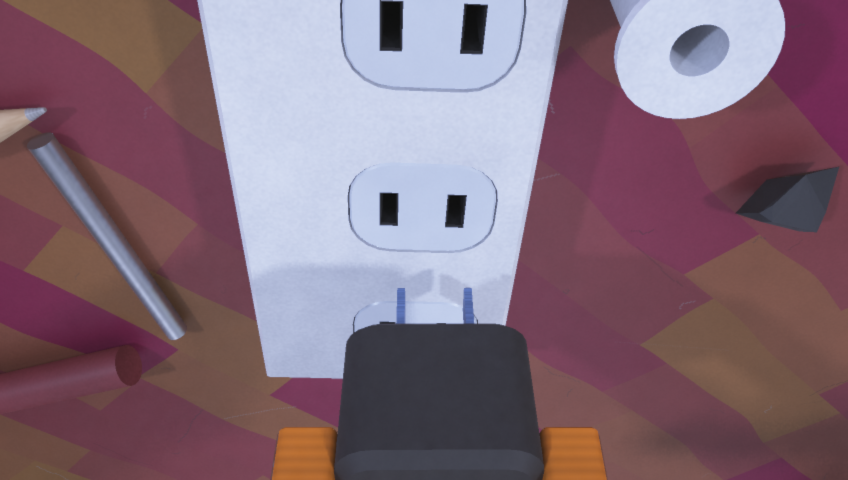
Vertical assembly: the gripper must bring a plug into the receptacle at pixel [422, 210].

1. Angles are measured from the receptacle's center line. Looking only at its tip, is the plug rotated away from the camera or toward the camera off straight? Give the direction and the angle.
Away from the camera, 1.7°
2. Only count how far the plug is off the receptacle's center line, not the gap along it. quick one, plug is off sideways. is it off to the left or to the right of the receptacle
to the right
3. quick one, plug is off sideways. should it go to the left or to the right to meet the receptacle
to the left
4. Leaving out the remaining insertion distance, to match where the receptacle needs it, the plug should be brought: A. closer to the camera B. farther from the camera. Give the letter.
A
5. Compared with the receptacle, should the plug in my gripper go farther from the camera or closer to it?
It should go closer to the camera.
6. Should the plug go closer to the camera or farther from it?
Closer
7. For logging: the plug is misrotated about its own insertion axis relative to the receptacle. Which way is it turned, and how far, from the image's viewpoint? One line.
counterclockwise 2.5 degrees
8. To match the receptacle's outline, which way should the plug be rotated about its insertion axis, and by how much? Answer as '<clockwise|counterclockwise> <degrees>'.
clockwise 2.5
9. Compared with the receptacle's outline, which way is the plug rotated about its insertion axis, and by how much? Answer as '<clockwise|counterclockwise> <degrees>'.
counterclockwise 2.5
